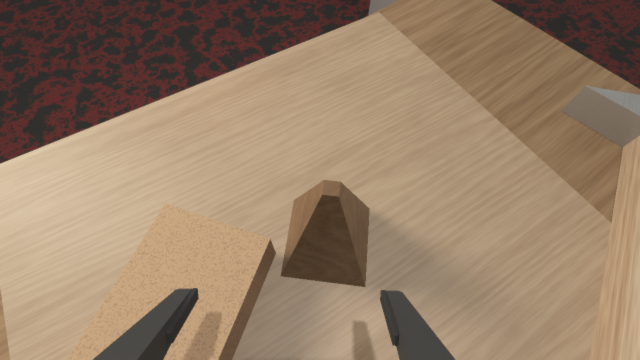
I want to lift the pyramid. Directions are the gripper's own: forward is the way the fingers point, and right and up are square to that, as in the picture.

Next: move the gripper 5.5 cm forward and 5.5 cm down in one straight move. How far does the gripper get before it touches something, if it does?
About 5.0 cm
